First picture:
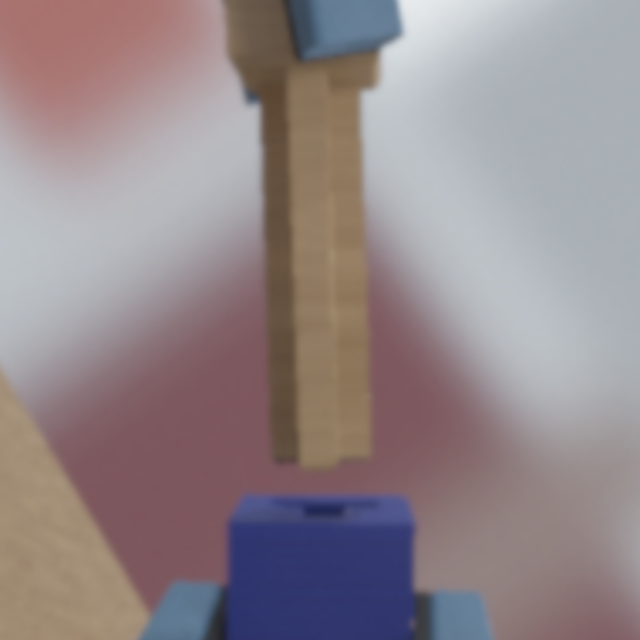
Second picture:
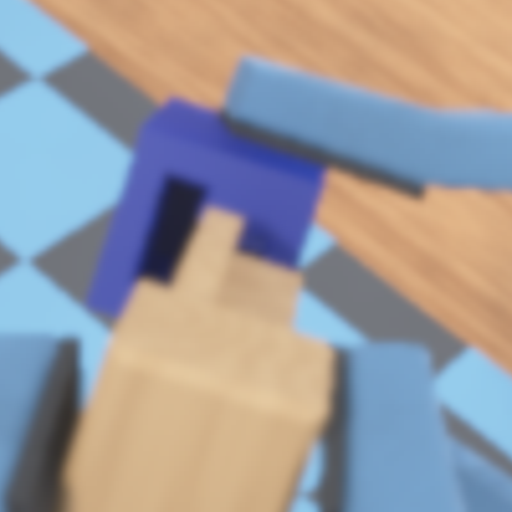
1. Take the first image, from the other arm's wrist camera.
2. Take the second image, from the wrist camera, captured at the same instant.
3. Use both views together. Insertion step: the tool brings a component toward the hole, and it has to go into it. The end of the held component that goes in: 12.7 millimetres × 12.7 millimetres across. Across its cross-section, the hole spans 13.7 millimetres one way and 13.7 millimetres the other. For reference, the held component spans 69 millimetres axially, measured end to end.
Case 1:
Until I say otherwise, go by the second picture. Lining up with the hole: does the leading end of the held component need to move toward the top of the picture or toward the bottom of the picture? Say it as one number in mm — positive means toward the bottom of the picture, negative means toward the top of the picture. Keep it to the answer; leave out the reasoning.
-2.1

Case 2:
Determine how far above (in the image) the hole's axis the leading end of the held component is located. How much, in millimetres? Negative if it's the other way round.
-2.1
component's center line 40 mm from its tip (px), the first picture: (310, 140)
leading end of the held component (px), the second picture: (244, 274)
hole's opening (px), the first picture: (324, 507)
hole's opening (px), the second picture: (204, 246)
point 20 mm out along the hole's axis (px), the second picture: (189, 281)
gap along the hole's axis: 6.2 mm
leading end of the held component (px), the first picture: (320, 465)
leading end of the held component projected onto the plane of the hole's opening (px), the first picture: (320, 514)

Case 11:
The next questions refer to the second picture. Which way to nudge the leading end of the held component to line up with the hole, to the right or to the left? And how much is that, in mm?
left, 5.1 mm

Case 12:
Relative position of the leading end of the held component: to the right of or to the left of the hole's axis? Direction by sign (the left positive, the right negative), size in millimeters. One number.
-5.1

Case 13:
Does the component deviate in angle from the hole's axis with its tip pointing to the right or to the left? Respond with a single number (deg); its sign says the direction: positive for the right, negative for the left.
1
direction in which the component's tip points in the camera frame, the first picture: [0.02, 0.99, 0.10]

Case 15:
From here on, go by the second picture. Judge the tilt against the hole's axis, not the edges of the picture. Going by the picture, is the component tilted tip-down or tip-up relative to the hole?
tip-up

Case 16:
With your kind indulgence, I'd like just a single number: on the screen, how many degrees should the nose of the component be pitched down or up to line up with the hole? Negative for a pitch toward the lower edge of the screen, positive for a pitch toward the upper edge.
-2°
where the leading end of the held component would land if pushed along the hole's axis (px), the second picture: (247, 263)
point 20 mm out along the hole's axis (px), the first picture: (326, 354)
